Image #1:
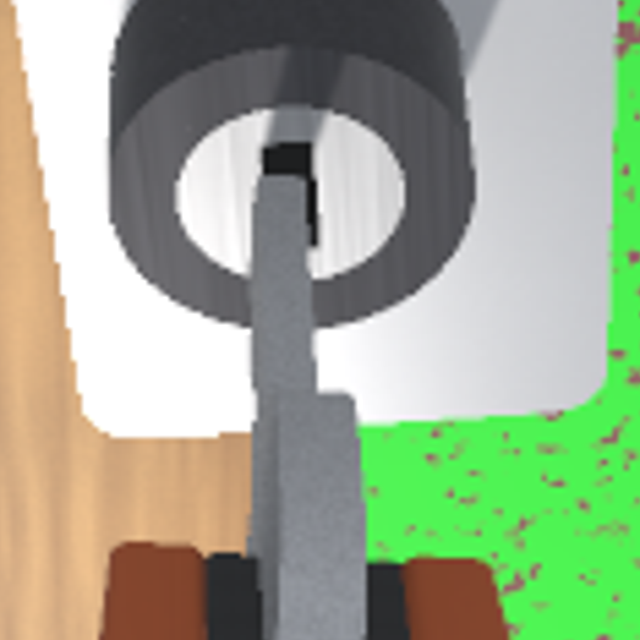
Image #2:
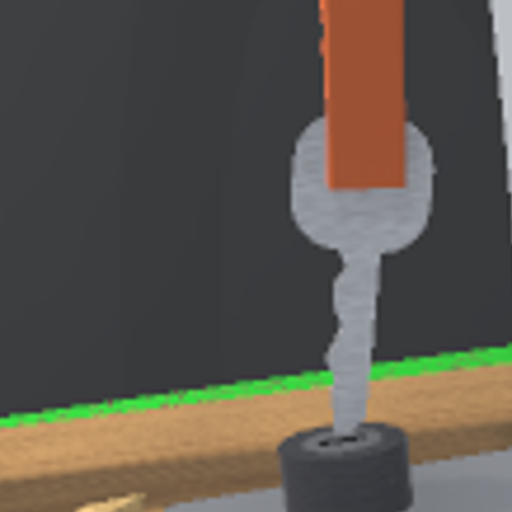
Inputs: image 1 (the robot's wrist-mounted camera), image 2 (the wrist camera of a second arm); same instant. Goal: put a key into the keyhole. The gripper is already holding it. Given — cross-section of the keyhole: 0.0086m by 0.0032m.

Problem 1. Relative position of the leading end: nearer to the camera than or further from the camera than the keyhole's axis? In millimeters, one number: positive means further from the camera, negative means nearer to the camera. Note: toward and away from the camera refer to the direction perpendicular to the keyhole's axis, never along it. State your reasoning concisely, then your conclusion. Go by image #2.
Image #2: leading end at [341, 431], keyhole at [342, 440]
Image #1: leading end at [274, 209], keyhole at [290, 196]
Let g be the gap along the axis, d the offset away from image #2's camera, and s the offset to the right in image #2
s ≈ 0.0 mm
In image #2 it looks 1.5 mm out along the axis: 0.96 g + 0.27 d = 1.5
In image #1 it looks -1.0 mm across the axis (right is positive): -0.99 d + 0.13 s = -1.0
Solving: g = 1.3 mm, d = 1.0 mm
So: 1.0
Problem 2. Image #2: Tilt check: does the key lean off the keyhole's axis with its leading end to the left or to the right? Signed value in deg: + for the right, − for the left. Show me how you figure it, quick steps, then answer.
Leading end at [341, 431]
30 mm back along its center line: [355, 261]
If it were straight, that would be at [321, 262]
The difference has a component of 33.5 px to the right
At about 5.88 px/mm, that's 33.5 / 5.88 = 5.7 mm
Its rear end leans asin(5.7 / 30) = 11° that way, so its leading end points to the left
So: -11
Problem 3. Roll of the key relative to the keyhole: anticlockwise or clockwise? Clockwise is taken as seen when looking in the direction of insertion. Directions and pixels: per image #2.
clockwise
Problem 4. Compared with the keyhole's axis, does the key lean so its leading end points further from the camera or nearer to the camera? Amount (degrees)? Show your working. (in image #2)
If it were straight, the key would be seen about 74° from end-on
It's seen about 76° from end-on
Its rear end leans 76 - 74 = 2° further from the camera, so its leading end points nearer to the camera
So: 2 deg nearer
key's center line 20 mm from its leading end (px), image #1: [281, 388]
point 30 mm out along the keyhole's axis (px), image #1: [304, 560]
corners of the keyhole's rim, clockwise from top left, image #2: [316, 442], [364, 434], [368, 439], [319, 446]
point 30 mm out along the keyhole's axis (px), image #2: [323, 270]
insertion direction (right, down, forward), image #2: [0.12, 0.96, 0.26]
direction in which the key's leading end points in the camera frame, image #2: [-0.07, 0.97, 0.25]
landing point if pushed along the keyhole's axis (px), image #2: [341, 438]
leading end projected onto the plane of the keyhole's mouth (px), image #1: [273, 196]
